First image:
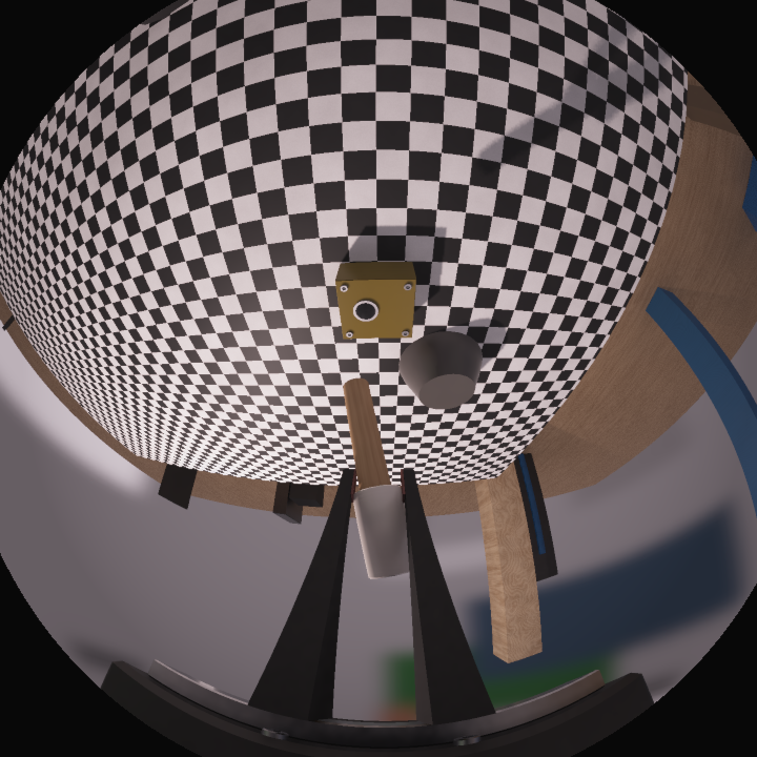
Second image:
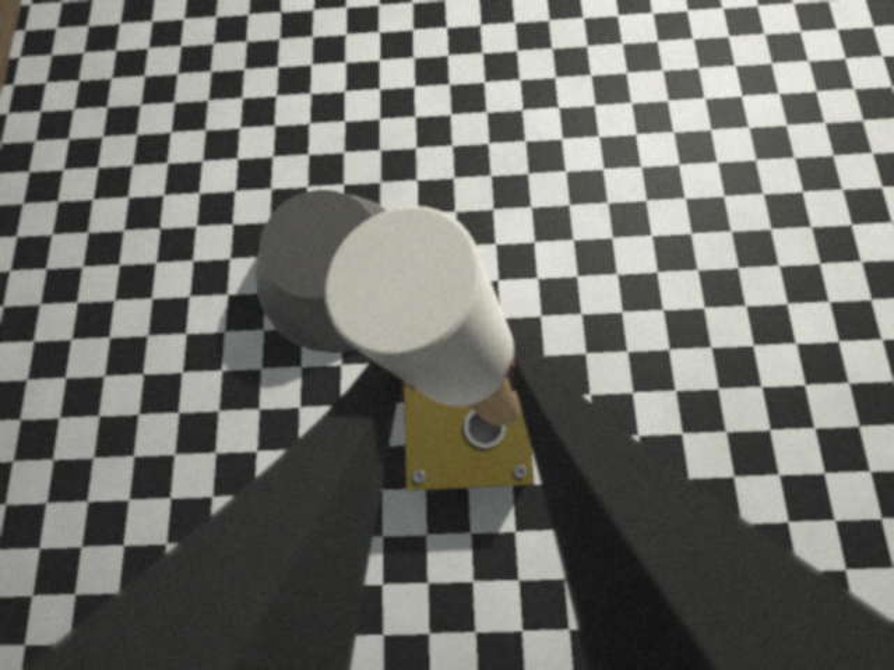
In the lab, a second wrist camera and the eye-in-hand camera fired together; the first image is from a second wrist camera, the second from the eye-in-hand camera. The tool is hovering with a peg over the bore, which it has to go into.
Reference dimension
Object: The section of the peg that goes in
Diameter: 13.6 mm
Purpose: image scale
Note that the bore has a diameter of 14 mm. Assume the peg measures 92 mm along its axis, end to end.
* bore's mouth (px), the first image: (365, 311)
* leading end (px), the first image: (355, 386)
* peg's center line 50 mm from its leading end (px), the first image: (373, 478)
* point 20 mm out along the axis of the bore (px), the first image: (364, 329)
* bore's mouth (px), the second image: (485, 426)
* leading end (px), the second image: (500, 402)
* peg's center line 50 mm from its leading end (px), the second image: (466, 360)
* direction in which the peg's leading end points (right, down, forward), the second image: [0.24, 0.30, 0.93]
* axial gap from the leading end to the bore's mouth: 64.4 mm
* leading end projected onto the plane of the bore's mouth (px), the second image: (491, 421)
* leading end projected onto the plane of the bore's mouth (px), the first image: (361, 313)

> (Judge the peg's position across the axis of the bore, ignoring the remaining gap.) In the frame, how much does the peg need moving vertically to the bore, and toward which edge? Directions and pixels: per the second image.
2.2 mm, toward the bottom edge

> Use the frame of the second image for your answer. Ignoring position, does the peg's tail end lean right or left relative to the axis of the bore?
left

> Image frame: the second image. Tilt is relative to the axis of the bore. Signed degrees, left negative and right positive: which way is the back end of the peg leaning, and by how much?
-11°

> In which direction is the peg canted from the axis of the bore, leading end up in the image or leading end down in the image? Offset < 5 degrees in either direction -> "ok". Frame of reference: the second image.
ok

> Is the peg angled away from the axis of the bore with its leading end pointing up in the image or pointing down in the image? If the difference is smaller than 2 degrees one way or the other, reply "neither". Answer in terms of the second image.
down
